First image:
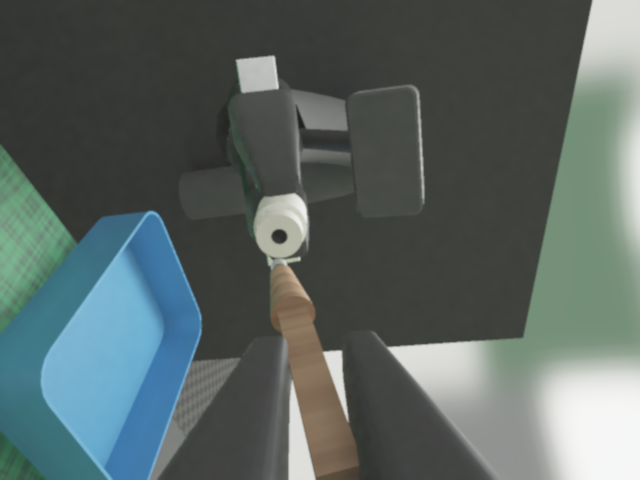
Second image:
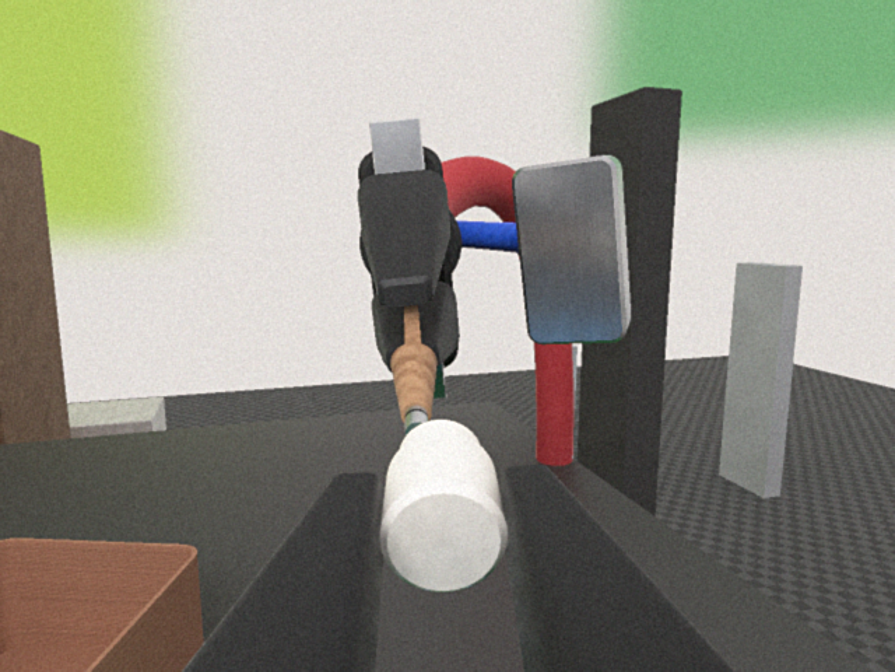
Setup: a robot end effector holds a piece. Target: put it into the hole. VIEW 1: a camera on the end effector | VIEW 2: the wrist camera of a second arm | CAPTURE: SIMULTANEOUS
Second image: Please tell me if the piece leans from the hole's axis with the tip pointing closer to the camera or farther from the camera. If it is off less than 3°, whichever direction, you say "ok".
Farther

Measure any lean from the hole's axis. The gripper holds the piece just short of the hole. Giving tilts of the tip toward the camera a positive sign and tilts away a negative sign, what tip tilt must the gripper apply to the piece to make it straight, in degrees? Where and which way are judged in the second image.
+9.4°

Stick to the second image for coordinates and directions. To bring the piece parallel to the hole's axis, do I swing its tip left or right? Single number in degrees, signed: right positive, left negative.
-2.5

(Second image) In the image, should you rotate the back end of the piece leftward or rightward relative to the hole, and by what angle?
Rightward, 2.5°
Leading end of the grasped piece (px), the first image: [278, 265]
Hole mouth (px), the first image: [279, 236]
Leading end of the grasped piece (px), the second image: [417, 431]
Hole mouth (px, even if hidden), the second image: [440, 458]
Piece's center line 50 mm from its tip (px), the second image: [411, 322]
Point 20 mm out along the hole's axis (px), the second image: [438, 412]
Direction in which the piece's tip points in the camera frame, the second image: [0.07, 0.44, -0.90]
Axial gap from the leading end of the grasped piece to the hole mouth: 12.0 mm
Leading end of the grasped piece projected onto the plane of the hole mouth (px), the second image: [415, 461]
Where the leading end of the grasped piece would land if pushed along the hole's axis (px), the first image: [280, 249]

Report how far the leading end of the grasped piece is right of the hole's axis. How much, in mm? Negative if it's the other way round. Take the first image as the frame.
0.6

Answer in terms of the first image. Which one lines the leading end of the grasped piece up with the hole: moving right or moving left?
Left

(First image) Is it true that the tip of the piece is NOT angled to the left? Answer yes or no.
no

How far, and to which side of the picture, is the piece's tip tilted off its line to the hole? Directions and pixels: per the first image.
9.7° to the left
